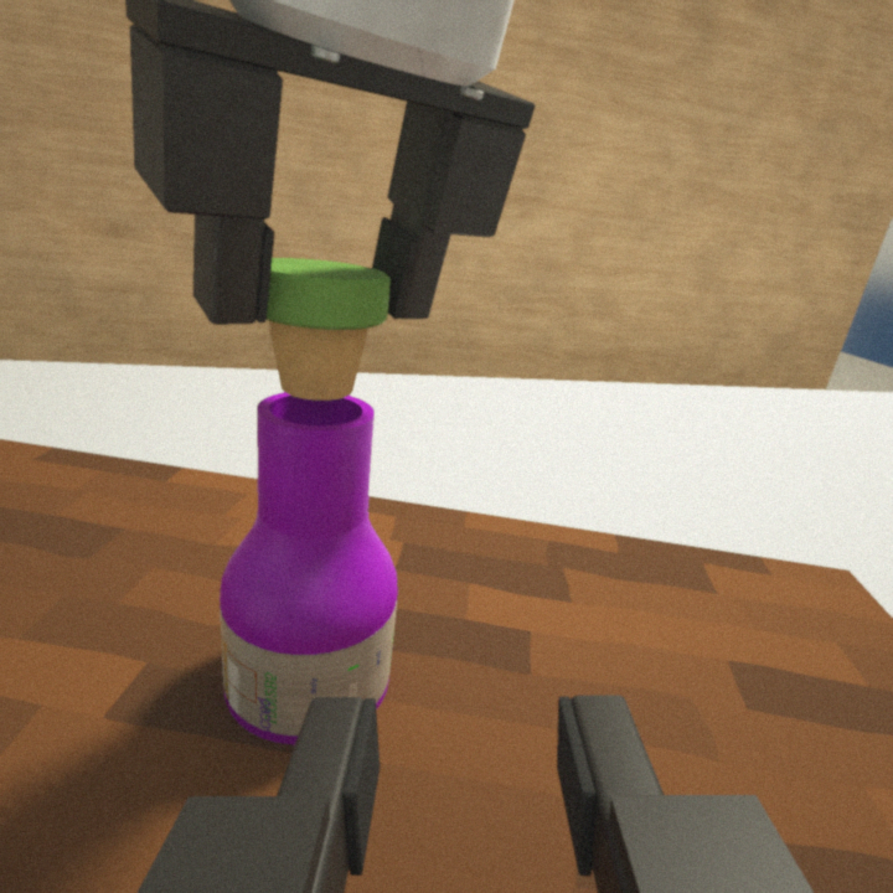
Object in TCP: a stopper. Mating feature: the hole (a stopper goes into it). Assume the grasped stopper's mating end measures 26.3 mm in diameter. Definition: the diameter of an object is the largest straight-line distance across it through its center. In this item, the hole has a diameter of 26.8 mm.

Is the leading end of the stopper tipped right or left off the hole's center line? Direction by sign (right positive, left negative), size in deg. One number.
0
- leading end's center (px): (317, 388)
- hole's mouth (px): (316, 408)
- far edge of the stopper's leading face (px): (317, 377)
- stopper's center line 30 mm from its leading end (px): (320, 281)
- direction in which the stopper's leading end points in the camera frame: [-0.12, 0.91, 0.39]
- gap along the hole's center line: 6 mm
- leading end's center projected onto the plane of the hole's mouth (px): (316, 408)
